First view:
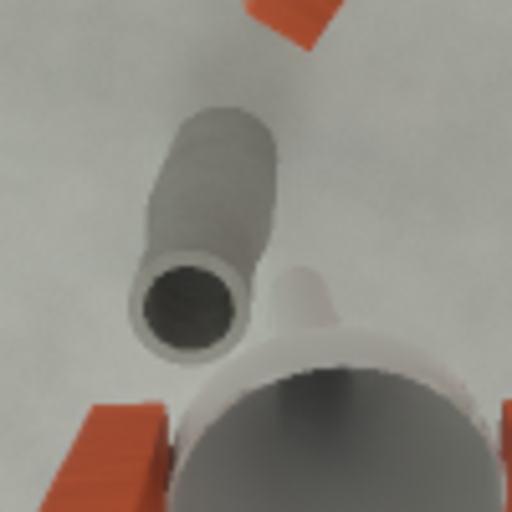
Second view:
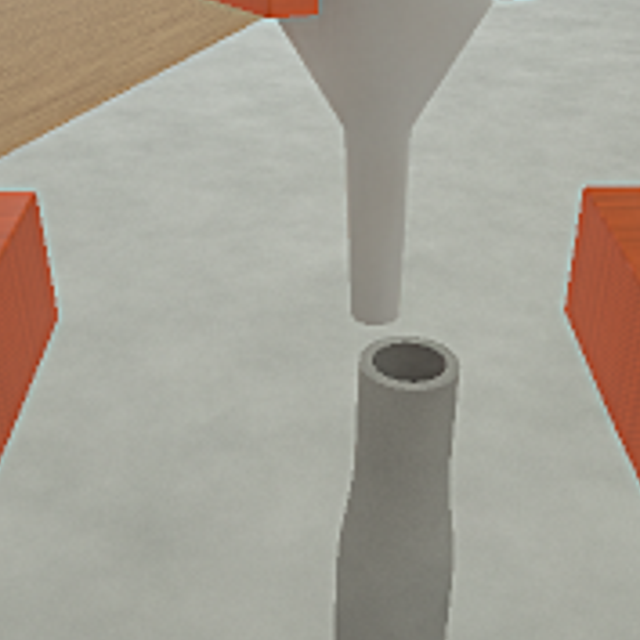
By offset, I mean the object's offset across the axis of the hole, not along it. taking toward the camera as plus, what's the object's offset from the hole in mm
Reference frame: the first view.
+16 mm
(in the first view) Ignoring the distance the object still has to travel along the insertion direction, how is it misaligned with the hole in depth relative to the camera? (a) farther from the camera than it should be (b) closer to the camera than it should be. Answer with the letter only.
b
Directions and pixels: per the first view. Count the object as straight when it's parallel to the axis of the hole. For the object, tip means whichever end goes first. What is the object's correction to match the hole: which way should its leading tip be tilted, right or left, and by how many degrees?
Right, 3 degrees
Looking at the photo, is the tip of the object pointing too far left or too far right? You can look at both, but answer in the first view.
It's pointing too far left.
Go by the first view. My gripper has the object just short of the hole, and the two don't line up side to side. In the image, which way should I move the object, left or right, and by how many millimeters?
Left, 20 mm
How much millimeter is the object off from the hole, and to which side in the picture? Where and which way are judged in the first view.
20 mm to the right
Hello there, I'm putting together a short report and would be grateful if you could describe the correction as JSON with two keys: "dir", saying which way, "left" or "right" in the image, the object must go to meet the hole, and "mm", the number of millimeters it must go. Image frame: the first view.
{"dir": "left", "mm": 20}
